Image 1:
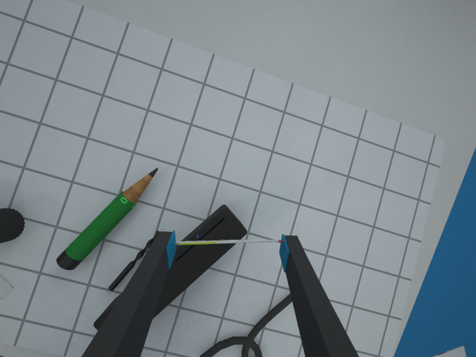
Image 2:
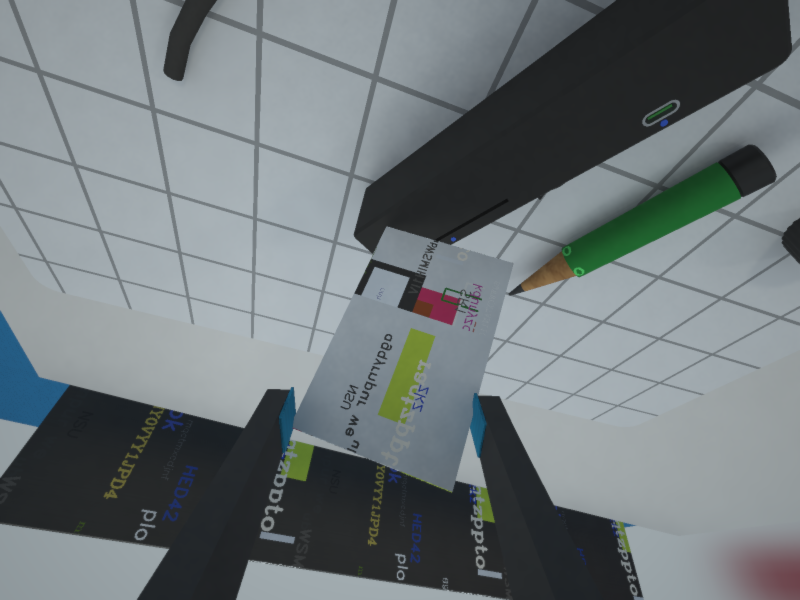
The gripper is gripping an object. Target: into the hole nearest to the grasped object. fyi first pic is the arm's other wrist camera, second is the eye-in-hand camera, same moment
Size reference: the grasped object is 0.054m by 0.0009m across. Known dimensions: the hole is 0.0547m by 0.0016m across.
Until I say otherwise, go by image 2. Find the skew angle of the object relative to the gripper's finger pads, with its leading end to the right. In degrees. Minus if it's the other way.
19
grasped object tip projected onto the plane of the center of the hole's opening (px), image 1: (200, 239)
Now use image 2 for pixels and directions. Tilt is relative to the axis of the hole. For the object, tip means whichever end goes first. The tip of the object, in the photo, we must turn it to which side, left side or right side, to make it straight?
left
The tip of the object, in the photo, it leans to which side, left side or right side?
right
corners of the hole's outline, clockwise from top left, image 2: (399, 259), (505, 199), (507, 202), (401, 261)
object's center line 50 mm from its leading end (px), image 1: (216, 241)
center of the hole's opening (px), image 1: (200, 239)
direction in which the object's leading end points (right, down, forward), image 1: [-0.36, 0.25, 0.90]
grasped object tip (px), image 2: (448, 244)
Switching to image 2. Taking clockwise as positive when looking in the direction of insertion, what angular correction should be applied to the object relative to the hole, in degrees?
-43°
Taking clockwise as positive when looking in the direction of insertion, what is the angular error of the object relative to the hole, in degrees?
43°
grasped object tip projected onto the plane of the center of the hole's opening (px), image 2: (448, 233)
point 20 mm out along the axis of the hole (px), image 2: (448, 266)
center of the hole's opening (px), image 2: (448, 233)
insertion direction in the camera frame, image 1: [-0.11, 0.03, 0.99]
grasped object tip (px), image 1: (200, 241)
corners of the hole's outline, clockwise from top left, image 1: (175, 259), (223, 218), (224, 219), (177, 261)
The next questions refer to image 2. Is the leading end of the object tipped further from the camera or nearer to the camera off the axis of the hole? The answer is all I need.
nearer
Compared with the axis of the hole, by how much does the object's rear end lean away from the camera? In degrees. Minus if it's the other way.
12
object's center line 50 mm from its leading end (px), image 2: (407, 354)
